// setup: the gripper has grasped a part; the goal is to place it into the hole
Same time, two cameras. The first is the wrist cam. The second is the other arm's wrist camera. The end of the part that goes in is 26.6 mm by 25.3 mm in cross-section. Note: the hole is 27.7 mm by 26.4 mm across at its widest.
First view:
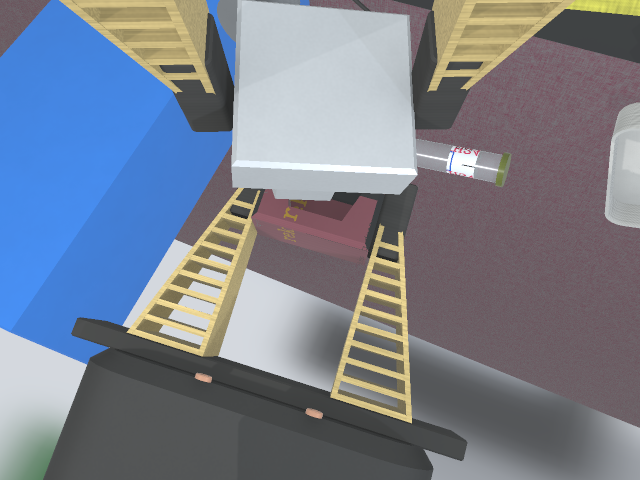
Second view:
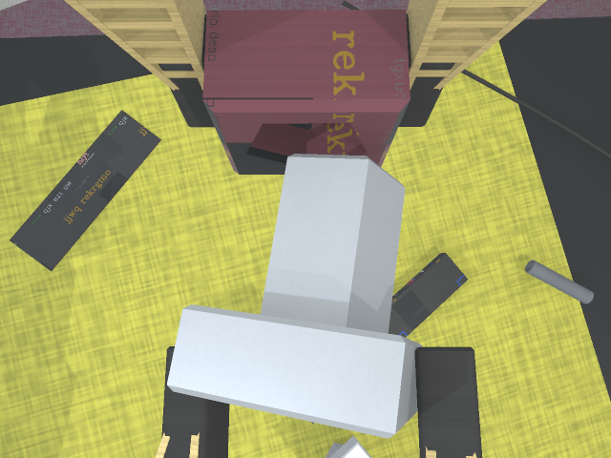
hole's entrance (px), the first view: (326, 179)
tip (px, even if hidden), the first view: (302, 165)
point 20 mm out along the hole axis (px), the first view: (326, 151)
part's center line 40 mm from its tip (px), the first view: (321, 101)
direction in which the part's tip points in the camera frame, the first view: [-0.14, 0.23, 0.96]
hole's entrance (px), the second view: (306, 146)
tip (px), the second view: (341, 173)
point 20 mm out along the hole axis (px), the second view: (306, 235)
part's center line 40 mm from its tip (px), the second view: (313, 362)
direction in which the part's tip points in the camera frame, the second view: [0.15, -0.96, 0.21]
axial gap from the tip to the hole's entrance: 0.62 cm
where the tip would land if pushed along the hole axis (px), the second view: (340, 146)
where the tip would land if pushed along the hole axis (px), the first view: (303, 173)
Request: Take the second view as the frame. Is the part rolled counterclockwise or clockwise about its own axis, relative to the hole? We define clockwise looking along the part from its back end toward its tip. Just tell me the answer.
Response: counterclockwise
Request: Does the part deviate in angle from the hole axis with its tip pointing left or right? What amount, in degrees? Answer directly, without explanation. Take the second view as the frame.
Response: right, 9°
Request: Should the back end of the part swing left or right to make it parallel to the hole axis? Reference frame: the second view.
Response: right
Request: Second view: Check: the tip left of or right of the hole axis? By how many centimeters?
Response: right, 0.75 cm
